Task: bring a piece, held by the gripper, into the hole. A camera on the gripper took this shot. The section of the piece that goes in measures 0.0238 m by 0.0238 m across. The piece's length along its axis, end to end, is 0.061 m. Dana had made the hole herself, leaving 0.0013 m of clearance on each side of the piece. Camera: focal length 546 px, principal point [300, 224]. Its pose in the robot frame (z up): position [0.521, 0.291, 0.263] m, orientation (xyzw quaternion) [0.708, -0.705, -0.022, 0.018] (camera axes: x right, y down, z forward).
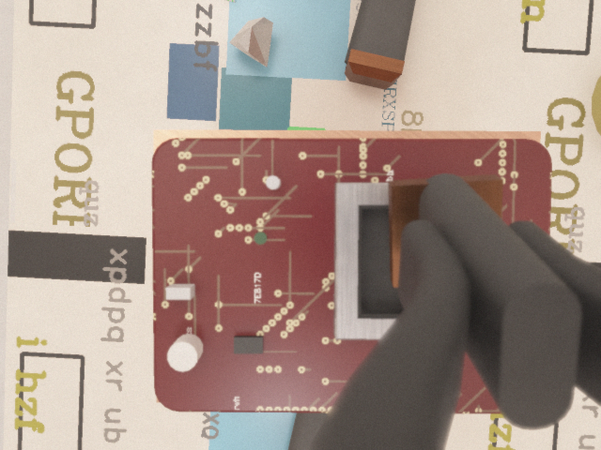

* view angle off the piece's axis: 21 degrees
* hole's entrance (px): [415, 262]

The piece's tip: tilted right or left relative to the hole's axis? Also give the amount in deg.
right, 1 degree

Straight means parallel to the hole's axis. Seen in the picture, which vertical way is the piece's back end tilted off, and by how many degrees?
Down, 14°
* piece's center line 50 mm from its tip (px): [509, 319]

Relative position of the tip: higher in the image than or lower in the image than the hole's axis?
higher

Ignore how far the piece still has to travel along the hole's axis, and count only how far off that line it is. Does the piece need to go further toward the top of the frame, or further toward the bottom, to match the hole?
Further toward the bottom

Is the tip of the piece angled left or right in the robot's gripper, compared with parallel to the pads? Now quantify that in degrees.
right, 1 degree

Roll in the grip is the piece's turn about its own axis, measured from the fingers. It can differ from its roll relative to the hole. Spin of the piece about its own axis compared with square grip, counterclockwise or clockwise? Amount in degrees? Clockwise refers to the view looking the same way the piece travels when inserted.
counterclockwise, 4 degrees
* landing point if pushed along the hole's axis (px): [433, 222]

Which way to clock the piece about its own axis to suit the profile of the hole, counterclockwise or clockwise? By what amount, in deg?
clockwise, 4 degrees

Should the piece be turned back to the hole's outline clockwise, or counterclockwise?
clockwise

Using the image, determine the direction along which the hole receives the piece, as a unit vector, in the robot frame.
[0.00, 0.00, -1.00]

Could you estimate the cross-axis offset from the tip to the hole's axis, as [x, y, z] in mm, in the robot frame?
[-9.9, 4.2, 0.0]

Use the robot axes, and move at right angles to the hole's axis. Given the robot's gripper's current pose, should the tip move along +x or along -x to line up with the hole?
-x

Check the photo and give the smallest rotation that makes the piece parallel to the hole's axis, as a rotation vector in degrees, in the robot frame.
[1, 14, 0]

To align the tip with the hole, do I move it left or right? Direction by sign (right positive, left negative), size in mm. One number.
-4

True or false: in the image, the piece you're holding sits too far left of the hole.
False
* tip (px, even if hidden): [437, 223]
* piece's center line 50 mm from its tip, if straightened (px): [521, 241]
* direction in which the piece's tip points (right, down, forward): [0.02, -0.29, 0.96]
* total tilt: 14 degrees
